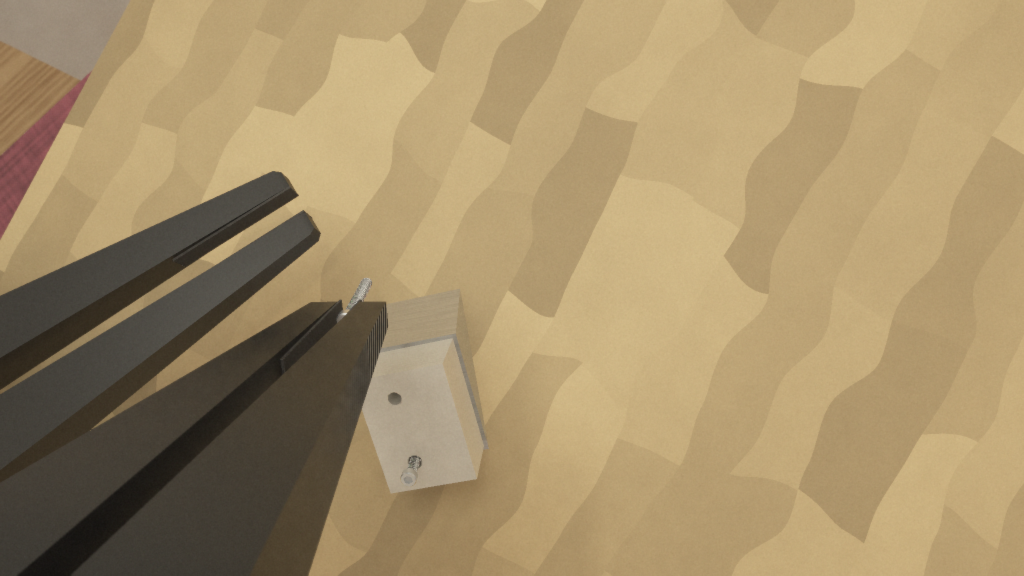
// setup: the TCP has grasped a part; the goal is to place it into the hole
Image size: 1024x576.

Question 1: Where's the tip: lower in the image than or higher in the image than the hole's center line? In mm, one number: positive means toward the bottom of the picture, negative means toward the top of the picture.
-35.2

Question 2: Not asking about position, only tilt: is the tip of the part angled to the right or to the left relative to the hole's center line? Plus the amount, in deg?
left, 3.9°

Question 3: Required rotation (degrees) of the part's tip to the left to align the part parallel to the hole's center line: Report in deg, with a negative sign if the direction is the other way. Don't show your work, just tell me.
-3.9

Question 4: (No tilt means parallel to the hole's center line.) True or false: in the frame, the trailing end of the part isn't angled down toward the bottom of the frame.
False

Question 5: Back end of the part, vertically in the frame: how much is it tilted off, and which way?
3.8°, down
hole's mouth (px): (394, 399)
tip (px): (366, 282)
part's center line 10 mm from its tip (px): (358, 297)
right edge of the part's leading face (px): (372, 282)
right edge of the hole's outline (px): (401, 399)
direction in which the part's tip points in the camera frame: [0.01, -0.38, 0.92]
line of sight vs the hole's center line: 31.0°
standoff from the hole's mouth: 2.6 mm
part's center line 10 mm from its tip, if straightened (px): (355, 295)
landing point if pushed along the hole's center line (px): (369, 279)
